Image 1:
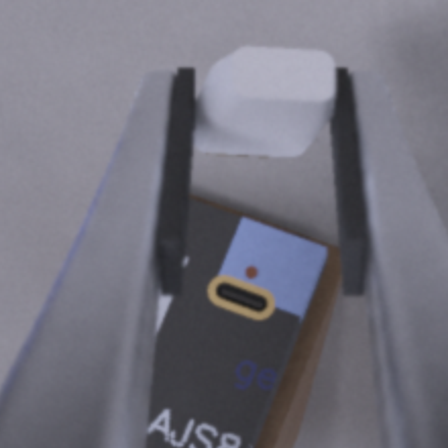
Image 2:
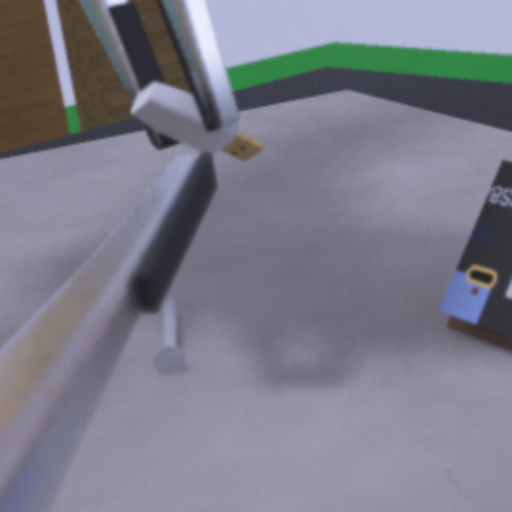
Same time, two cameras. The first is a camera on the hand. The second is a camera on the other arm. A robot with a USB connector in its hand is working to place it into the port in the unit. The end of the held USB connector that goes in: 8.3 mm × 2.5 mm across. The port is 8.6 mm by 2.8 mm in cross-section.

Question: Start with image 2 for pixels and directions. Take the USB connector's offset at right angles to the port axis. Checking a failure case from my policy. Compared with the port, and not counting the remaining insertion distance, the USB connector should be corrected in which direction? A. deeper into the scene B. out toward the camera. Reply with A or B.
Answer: B

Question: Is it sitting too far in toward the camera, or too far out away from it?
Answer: Too far out away from it

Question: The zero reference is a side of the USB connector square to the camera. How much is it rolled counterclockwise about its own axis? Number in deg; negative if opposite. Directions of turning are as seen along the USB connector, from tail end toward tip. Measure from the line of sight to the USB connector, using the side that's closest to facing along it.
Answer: 29

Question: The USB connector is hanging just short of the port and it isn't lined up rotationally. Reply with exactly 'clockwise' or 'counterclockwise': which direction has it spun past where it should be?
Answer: counterclockwise

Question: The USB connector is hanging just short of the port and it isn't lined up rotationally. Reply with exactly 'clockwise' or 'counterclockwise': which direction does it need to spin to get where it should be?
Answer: clockwise

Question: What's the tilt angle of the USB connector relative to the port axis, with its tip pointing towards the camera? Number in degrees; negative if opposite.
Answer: 14

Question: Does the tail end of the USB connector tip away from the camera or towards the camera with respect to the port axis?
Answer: Away
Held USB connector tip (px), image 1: x=237, y=145
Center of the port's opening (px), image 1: x=241, y=297
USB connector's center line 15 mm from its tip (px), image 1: x=263, y=105
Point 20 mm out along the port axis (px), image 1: x=232, y=262
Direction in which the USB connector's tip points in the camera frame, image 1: [-0.19, 0.25, 0.95]
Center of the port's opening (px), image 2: x=481, y=276
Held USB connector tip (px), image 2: x=253, y=152
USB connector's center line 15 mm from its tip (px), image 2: x=189, y=120
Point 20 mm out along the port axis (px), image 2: x=433, y=250
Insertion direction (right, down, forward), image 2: [0.57, 0.37, 0.73]
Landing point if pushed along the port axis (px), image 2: x=468, y=270
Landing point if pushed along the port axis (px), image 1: x=271, y=312
